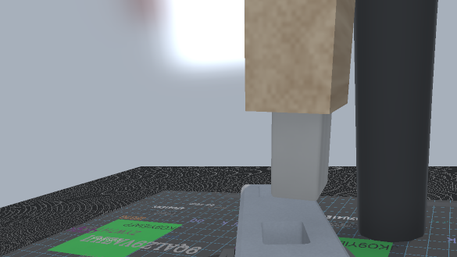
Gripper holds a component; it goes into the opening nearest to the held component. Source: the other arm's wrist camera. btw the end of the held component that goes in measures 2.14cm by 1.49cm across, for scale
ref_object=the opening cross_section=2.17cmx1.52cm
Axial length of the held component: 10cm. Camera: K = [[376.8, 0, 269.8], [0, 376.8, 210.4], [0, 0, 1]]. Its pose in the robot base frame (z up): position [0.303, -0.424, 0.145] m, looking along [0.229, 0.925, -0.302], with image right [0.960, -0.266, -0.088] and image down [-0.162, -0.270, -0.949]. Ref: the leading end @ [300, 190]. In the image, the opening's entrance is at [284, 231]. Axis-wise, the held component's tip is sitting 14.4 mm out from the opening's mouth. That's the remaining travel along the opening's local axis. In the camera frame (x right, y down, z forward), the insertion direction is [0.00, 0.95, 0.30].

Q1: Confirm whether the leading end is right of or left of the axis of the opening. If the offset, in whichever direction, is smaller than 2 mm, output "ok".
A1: Right
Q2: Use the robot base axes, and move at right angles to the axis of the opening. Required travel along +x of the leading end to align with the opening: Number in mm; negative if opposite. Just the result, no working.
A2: -5.3
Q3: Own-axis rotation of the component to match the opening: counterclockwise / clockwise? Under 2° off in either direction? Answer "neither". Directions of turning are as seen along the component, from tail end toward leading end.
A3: Counterclockwise
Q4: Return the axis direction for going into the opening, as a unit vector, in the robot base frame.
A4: [-0.08, 0.02, -1.00]
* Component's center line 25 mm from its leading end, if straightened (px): [302, 111]
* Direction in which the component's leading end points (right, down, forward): [-0.01, 0.94, 0.34]
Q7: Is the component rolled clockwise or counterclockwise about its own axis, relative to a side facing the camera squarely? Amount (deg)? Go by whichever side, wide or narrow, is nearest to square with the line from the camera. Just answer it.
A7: 12° clockwise
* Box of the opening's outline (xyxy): [261, 221, 311, 244]
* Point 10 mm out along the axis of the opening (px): [284, 203]
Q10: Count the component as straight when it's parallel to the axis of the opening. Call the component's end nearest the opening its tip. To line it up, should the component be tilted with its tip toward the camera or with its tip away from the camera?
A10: Tilt it 2° with its tip toward the camera.
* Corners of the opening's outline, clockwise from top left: [261, 221], [302, 221], [311, 243], [262, 244]
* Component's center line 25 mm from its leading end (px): [303, 112]
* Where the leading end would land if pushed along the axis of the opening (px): [299, 230]
